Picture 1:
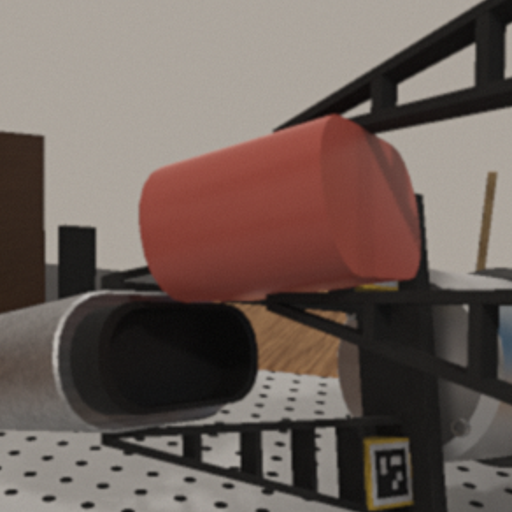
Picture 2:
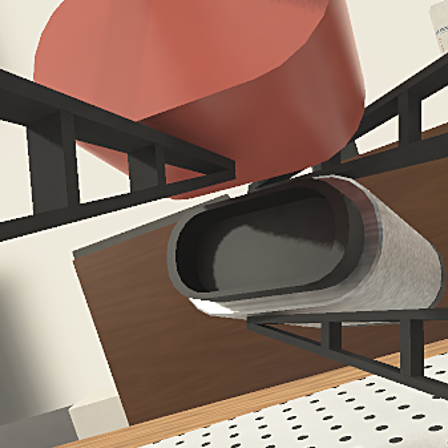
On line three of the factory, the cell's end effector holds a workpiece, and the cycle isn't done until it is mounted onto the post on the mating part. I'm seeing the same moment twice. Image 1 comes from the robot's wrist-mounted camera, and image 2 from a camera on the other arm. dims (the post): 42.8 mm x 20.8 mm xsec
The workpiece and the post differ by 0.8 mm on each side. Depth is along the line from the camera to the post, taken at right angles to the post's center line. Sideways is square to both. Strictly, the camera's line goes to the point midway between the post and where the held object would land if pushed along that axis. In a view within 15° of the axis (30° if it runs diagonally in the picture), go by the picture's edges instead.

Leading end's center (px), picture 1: [213, 238]
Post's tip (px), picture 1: [187, 355]
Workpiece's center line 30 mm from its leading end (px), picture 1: [362, 207]
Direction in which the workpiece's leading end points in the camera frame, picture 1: [-0.80, 0.12, 0.58]
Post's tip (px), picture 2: [246, 243]
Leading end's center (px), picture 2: [240, 125]
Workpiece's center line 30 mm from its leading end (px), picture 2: [170, 37]
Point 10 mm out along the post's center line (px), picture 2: [220, 233]
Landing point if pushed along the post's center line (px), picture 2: [256, 136]
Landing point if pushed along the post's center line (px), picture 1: [191, 245]
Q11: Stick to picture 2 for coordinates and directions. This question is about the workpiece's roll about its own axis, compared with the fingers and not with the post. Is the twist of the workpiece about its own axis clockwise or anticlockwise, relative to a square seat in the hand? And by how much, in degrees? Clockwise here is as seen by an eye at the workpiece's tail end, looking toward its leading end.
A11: Anticlockwise, 4°
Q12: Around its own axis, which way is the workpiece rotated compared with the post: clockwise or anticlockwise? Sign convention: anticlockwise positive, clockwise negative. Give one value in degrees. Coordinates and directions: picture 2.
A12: 3
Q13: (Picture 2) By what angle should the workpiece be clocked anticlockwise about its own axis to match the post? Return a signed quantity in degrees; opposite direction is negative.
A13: -3
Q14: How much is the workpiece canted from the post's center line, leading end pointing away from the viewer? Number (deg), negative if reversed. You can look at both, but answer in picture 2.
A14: 9
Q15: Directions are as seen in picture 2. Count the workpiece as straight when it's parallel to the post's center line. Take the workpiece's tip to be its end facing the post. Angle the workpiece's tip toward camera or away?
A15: toward
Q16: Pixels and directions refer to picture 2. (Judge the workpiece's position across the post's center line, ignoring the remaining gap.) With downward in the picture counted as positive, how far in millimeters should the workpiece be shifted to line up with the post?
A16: +19.7 mm
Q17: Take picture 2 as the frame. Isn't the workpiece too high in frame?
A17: Yes
